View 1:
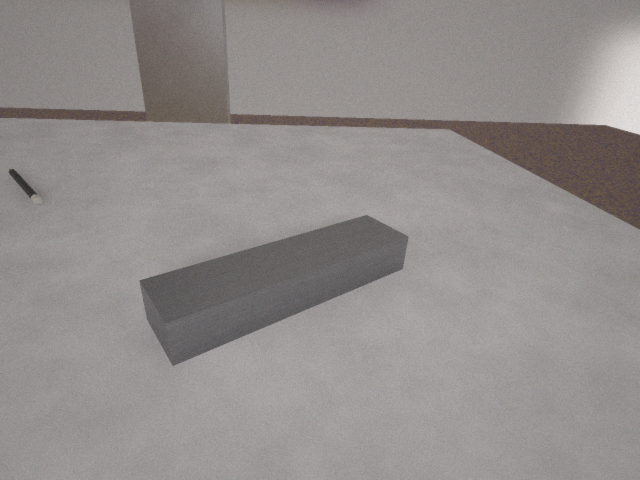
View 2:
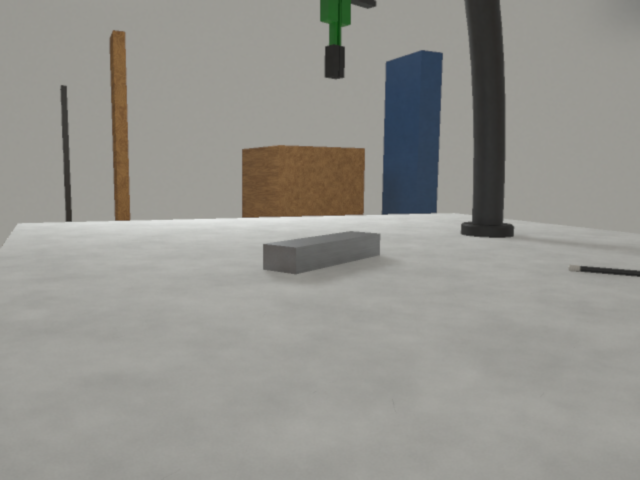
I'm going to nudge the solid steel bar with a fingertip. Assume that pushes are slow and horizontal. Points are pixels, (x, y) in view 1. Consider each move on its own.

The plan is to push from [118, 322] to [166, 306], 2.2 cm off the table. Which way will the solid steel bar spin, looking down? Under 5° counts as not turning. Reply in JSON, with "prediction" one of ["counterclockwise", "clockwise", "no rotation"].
{"prediction": "no rotation"}

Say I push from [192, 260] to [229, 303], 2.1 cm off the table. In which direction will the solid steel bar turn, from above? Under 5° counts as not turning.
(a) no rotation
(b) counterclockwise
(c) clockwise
b

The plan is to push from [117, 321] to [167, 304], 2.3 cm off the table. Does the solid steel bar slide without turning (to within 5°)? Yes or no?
Yes

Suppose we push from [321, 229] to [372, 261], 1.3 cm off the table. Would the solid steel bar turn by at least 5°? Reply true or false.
true

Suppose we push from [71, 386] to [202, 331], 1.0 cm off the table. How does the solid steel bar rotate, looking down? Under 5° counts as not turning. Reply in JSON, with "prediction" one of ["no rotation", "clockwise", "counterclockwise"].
{"prediction": "no rotation"}

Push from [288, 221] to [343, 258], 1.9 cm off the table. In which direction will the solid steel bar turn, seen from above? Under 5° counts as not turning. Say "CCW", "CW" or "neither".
CW

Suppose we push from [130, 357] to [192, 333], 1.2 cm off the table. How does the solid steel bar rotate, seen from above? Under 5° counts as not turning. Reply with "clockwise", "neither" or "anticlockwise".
neither

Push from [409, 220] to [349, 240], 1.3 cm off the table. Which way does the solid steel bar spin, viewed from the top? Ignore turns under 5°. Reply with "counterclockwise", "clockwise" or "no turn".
no turn
